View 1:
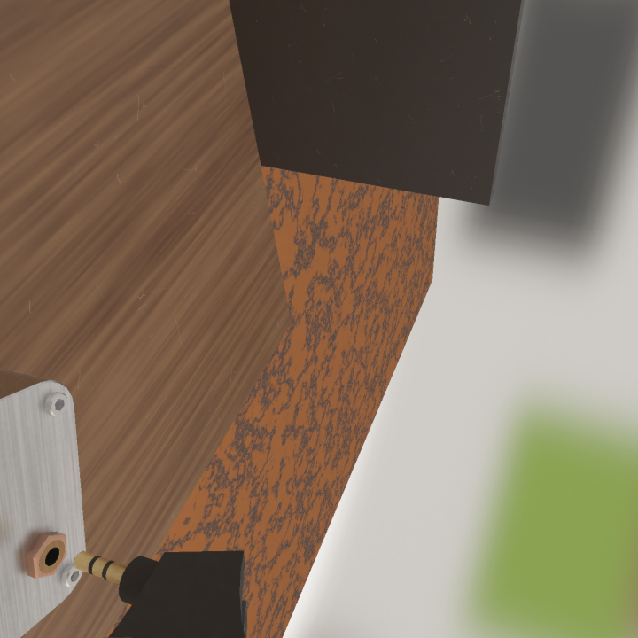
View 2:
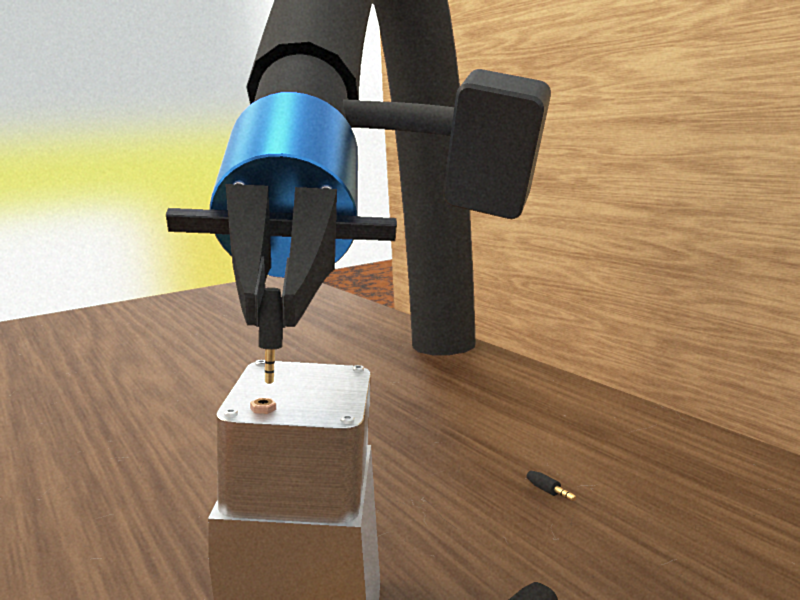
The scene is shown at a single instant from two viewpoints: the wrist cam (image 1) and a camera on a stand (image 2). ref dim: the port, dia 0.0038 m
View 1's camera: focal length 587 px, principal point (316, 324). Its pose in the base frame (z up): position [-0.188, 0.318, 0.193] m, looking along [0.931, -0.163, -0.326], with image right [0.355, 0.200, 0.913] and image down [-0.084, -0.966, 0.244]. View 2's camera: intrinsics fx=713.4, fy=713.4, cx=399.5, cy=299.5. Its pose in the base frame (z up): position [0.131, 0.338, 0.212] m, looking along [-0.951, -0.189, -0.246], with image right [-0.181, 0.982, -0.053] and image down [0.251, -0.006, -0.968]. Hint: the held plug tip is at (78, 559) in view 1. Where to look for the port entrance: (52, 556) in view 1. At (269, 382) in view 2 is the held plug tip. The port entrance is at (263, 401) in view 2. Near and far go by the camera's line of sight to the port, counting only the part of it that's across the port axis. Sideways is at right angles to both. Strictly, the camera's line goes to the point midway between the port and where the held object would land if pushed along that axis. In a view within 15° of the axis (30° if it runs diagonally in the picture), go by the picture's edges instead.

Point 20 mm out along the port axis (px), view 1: (129, 585)
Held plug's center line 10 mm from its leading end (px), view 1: (117, 573)
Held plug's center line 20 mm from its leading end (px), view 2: (270, 329)
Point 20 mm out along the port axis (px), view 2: (263, 349)
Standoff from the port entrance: 7.4 mm
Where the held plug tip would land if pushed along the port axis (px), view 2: (268, 401)
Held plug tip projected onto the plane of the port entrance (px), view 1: (50, 548)
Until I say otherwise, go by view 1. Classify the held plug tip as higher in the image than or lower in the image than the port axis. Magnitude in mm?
Higher, 1.2 mm
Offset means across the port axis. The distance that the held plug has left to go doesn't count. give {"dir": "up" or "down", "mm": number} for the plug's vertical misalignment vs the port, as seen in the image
{"dir": "up", "mm": 1.2}
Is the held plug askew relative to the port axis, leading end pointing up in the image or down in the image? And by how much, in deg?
0°
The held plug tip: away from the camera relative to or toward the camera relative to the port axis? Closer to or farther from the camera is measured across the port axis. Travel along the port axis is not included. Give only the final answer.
Toward
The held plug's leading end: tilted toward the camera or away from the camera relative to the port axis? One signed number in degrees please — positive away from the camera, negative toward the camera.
1
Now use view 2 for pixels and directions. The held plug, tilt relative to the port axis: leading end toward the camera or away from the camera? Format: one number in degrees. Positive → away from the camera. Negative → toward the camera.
0
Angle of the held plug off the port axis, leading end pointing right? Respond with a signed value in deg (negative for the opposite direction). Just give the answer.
-1
